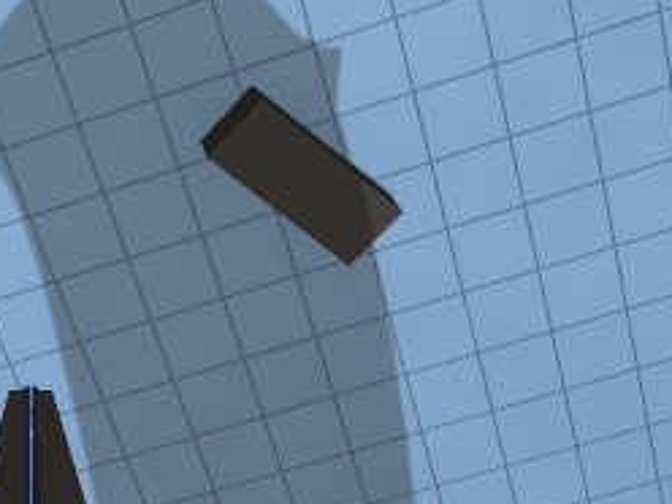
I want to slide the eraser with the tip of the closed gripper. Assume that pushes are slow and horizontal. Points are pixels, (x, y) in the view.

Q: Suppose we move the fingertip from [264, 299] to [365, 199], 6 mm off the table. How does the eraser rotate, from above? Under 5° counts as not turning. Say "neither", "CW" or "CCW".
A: CCW
